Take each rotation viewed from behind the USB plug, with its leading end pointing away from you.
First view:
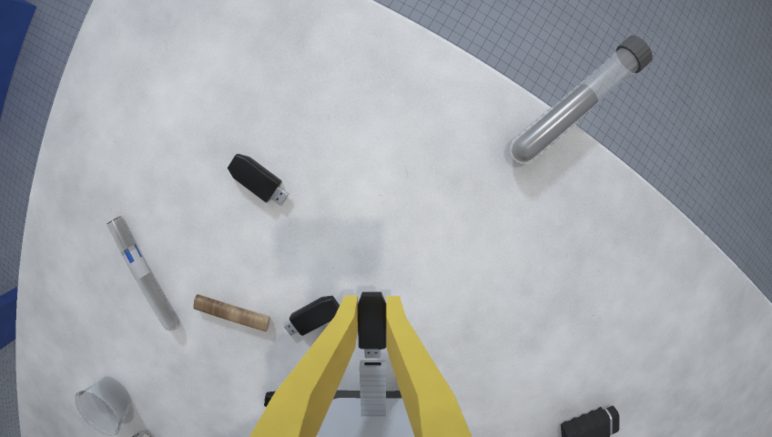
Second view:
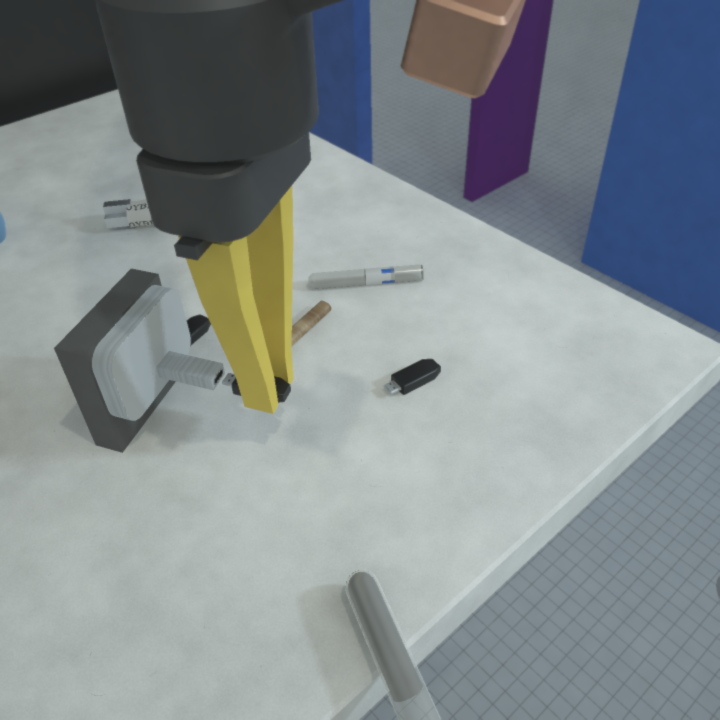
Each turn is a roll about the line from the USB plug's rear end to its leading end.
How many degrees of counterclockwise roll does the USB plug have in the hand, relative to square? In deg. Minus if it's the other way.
0
